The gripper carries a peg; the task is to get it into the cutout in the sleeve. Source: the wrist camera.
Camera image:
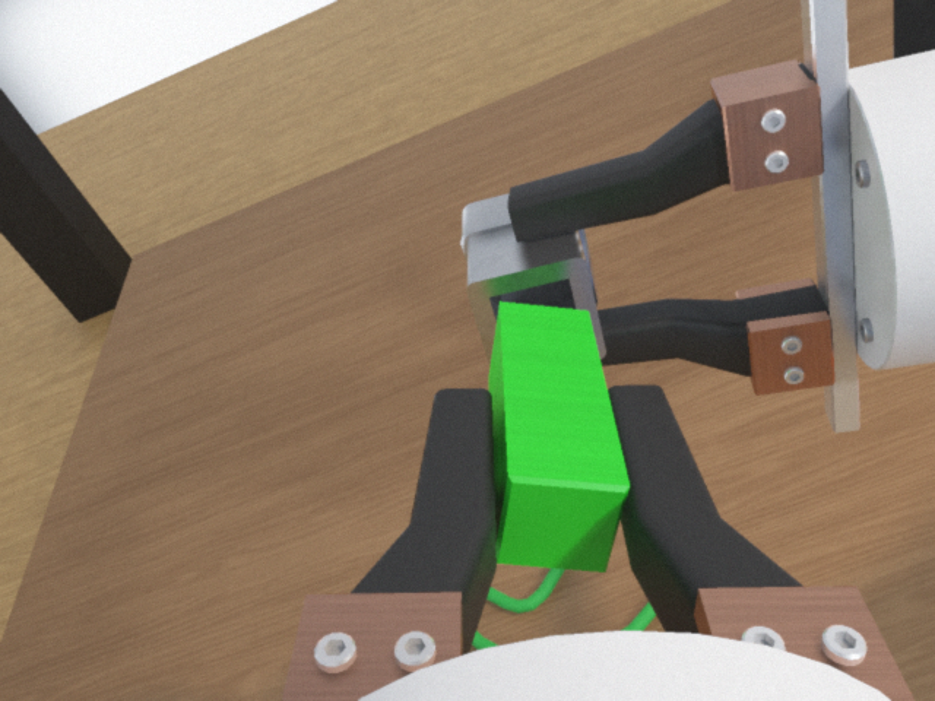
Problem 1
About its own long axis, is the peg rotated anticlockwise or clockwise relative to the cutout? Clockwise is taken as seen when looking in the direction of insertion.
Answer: clockwise

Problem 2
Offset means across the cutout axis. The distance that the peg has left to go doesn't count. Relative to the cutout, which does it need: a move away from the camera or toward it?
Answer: away

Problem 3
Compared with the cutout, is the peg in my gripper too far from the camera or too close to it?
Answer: It's too close to the camera.

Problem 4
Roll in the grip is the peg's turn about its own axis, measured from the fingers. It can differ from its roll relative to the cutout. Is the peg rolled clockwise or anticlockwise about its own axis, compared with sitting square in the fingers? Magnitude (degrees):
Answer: clockwise, 8°
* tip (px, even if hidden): (537, 342)
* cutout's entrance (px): (537, 322)
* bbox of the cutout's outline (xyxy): [489, 278, 585, 363]
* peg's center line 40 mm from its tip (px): (554, 484)
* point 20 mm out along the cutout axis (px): (544, 375)
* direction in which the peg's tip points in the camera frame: [0.00, -0.52, 0.85]
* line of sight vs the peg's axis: 31°
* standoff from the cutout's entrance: 15.5 mm
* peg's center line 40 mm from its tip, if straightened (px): (554, 484)
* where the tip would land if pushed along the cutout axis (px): (532, 303)
